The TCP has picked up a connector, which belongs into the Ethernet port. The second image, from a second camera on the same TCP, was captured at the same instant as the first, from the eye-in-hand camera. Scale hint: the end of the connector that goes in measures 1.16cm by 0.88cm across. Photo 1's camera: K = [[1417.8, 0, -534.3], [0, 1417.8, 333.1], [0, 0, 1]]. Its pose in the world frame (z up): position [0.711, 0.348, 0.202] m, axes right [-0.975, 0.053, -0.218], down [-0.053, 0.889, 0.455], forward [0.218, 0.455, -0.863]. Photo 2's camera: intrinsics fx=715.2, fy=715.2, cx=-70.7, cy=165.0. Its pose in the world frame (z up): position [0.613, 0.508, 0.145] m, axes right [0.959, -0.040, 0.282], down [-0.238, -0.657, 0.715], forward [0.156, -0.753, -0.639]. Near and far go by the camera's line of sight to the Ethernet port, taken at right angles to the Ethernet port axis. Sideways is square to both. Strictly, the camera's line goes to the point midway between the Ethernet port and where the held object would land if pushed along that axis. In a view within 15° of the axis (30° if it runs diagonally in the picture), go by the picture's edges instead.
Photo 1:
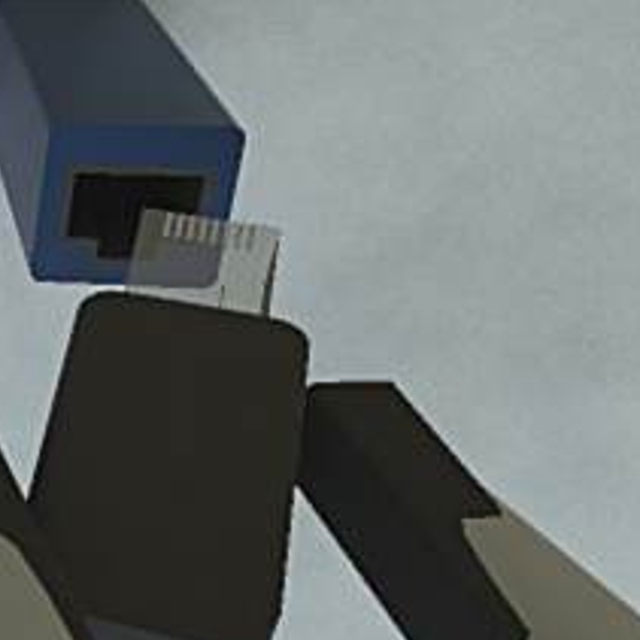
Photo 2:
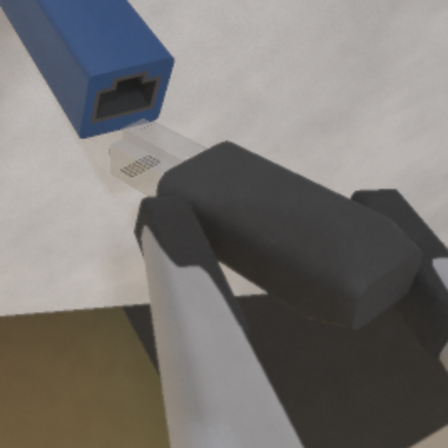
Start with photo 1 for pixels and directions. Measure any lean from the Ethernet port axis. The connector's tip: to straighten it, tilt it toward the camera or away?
Away, by 6°.
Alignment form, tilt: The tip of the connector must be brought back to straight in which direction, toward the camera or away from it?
The tip must be brought back 6° away from the camera.
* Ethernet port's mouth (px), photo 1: (133, 207)
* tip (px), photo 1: (204, 243)
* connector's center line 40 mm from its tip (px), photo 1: (144, 559)
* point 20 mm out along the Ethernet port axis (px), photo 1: (175, 290)
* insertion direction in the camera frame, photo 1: [0.22, -0.45, 0.86]
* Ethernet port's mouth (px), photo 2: (125, 99)
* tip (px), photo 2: (132, 147)
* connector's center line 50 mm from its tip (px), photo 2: (387, 289)
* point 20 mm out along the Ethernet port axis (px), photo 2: (175, 170)
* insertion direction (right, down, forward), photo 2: [-0.28, -0.72, 0.64]
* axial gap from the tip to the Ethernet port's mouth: 11.4 mm
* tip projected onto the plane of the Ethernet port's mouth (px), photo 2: (106, 108)
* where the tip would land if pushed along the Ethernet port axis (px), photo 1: (178, 199)
